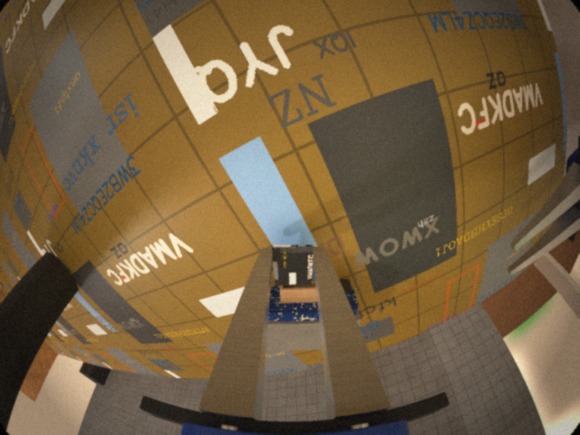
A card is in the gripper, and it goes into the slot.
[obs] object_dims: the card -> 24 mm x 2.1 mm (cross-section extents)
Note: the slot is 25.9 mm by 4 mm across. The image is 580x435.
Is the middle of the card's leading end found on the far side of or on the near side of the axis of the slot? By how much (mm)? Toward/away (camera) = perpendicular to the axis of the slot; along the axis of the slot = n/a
0.8 mm to the near side
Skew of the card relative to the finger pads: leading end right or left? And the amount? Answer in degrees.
0°
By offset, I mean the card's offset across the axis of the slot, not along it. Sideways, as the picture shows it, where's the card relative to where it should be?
Too far left
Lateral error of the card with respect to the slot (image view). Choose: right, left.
Left
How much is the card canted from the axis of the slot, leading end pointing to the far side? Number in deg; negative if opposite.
0
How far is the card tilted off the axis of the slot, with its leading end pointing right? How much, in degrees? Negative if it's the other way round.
0
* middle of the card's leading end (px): x=293, y=284
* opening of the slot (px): x=302, y=285
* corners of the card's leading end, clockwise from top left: x=275, y=283, x=311, y=282, x=311, y=284, x=275, y=285
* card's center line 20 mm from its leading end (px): x=292, y=261
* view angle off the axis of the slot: 44°
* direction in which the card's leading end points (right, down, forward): [0.02, 0.88, 0.48]
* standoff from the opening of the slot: 1.6 mm
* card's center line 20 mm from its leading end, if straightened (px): x=292, y=261
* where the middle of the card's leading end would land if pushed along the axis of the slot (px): x=293, y=285
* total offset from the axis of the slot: 6.4 mm
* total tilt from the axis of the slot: 0°
